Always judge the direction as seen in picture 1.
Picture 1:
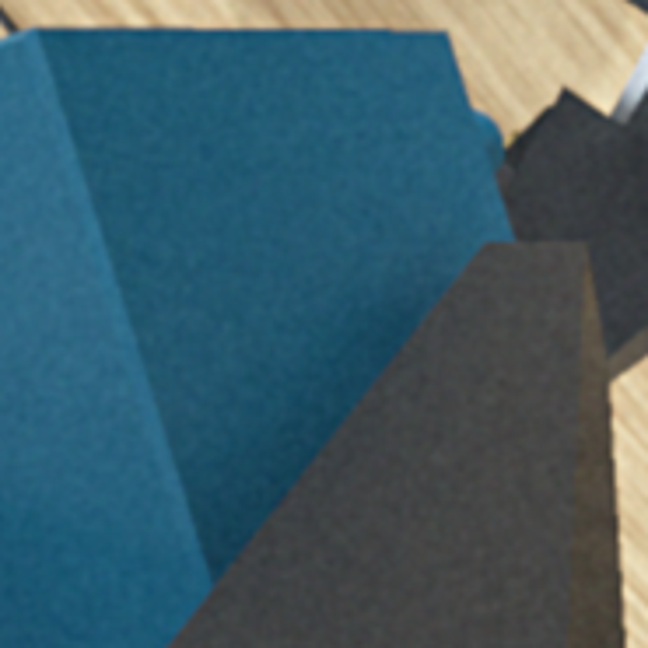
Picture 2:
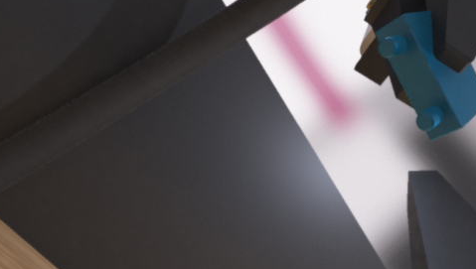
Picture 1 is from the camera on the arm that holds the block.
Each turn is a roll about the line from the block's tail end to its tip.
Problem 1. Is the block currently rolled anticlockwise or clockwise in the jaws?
anticlockwise
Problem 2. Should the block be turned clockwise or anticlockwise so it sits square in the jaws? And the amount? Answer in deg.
17° clockwise
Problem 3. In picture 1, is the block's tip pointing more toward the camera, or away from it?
away
